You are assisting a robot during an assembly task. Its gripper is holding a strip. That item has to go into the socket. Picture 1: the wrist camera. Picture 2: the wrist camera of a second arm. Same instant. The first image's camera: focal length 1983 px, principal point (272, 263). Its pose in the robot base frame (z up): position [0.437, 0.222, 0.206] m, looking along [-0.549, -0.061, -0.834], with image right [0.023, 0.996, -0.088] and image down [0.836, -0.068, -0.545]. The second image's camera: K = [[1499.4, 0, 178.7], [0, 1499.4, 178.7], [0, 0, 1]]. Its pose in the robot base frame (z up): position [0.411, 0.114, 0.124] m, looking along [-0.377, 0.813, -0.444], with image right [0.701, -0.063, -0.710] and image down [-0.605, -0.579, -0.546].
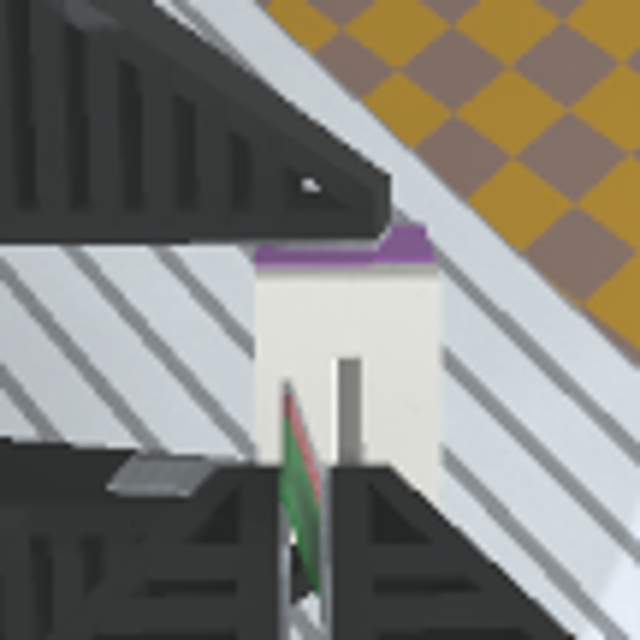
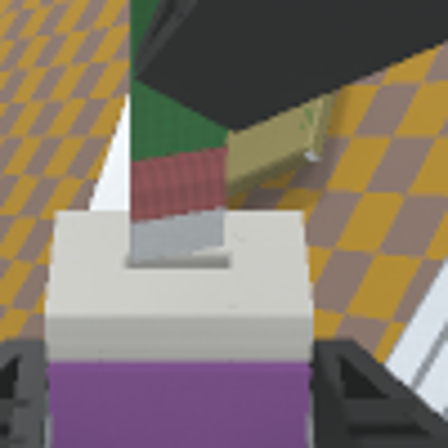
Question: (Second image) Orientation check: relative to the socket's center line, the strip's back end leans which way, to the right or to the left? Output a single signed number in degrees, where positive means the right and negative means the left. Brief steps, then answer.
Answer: Tip at (177, 251)
10 mm back along its center line: (179, 151)
If it were straight, that would be at (177, 151)
The difference has a component of 1.6 px to the right
At about 12.4 px/mm, that's 1.6 / 12.4 = 0.1 mm
Its back end leans asin(0.1 / 10) = 1° that way, so its tip points to the left
Answer: 1

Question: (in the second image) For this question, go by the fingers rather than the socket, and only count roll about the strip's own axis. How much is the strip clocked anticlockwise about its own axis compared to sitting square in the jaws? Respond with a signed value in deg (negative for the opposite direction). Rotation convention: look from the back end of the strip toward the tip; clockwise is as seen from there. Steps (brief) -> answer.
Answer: Across its tip, its midline runs from (131, 259) to (222, 243)
Square in the fingers, that would run from (130, 251) to (225, 252)
So it's rolled about 18° anticlockwise
Answer: 18

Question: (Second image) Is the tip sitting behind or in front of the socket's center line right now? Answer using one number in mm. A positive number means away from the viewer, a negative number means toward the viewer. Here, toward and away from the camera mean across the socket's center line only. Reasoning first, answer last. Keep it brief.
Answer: The second image: tip at (177, 251), socket at (179, 260)
The first image: tip at (301, 424), socket at (348, 412)
Let g be the gap along the axis, d the offset away from the second image's camera, and s the offset to the right in the second image
s ≈ -0.1 mm
In the second image it looks 0.8 mm out along the axis: 0.8 g + 0.6 d = 0.8
In the first image it looks -3.8 mm across the axis (right is positive): 1.0 d - 0.08 s = -3.8
Solving: g = 3.9 mm, d = -3.8 mm
Answer: -3.8

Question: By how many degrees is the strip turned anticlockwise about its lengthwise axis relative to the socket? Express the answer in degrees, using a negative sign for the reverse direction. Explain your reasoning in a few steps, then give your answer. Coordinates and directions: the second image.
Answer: Across its tip, its midline runs from (131, 259) to (222, 243)
Matched to the socket, that would run from (130, 251) to (225, 252)
So it's rolled about 18° anticlockwise
Answer: 18
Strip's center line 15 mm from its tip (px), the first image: (301, 487)
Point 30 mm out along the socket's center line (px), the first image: (359, 538)
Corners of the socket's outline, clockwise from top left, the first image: (336, 359), (358, 358), (359, 464), (337, 465)
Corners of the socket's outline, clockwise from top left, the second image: (127, 254), (230, 254), (231, 267), (127, 267)
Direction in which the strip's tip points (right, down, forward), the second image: [-0.01, 0.83, 0.56]
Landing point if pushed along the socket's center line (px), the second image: (177, 287)
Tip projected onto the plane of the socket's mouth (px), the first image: (301, 411)
